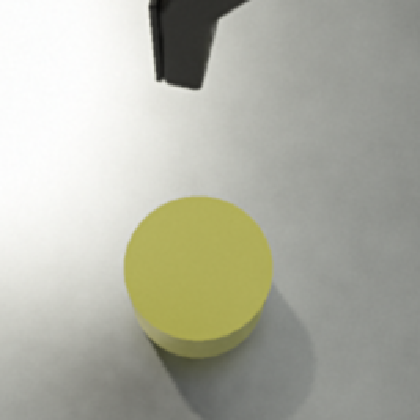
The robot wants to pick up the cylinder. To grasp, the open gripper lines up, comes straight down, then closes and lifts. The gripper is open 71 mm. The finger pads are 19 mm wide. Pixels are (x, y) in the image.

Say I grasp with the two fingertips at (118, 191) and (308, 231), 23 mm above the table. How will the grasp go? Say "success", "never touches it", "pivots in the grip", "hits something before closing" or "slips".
slips
